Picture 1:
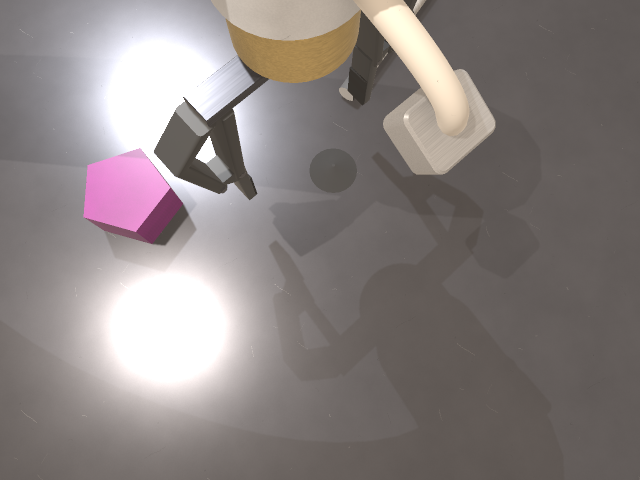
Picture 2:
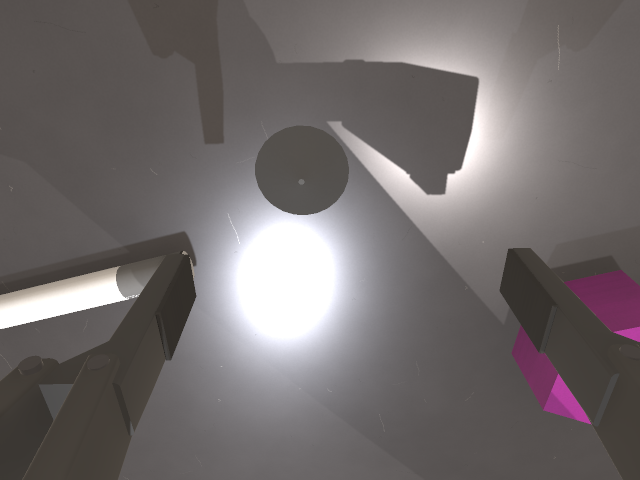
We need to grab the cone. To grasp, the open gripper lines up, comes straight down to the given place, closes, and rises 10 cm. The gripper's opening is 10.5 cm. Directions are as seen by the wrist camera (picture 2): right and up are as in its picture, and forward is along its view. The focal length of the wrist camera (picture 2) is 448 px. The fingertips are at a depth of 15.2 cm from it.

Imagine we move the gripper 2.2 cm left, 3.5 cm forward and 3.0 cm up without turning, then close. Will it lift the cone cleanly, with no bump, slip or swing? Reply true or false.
false

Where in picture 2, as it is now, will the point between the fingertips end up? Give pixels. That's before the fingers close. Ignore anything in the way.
(290, 193)
